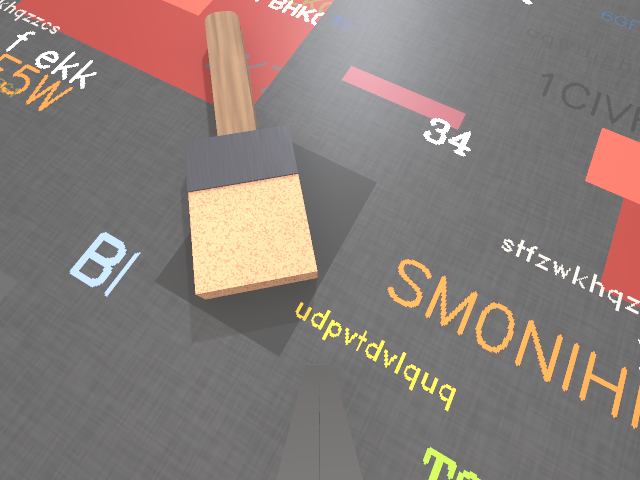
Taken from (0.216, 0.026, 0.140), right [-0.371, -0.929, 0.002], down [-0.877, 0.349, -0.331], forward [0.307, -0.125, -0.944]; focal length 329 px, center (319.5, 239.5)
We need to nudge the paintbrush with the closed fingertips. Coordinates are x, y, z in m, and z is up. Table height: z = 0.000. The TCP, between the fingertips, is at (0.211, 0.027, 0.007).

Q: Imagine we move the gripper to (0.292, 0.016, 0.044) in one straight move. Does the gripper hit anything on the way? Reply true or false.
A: false

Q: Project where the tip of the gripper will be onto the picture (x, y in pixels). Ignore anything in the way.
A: (264, 130)

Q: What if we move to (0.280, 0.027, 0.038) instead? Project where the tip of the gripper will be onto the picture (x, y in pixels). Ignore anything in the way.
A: (246, 177)

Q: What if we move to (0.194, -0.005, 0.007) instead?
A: (416, 381)
